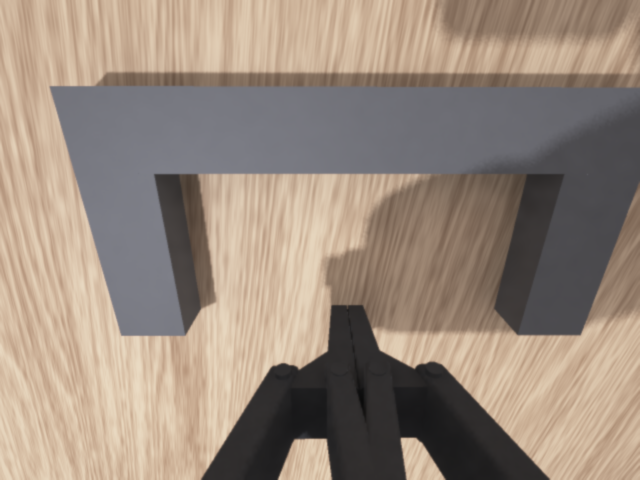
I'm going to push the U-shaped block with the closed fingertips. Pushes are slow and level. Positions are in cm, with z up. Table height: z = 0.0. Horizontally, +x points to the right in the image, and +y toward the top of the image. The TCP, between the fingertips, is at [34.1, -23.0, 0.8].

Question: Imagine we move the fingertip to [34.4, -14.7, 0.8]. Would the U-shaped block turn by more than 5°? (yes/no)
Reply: no
